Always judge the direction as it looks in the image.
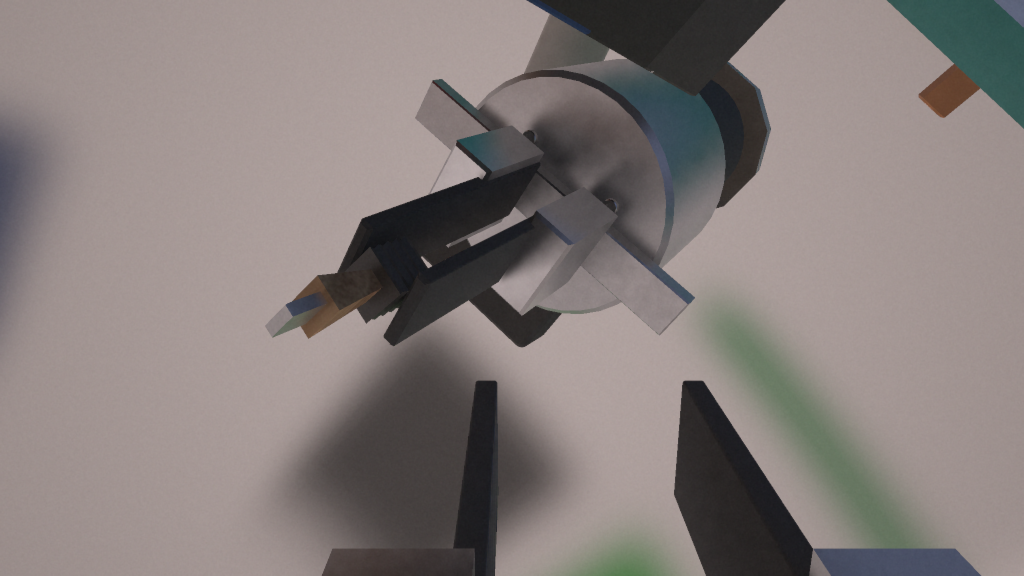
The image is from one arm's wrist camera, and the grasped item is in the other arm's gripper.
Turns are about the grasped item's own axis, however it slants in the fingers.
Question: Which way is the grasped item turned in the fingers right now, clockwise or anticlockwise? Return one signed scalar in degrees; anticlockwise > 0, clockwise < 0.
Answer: -15
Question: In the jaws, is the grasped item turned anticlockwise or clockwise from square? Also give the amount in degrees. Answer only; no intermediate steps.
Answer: Clockwise, 15 deg
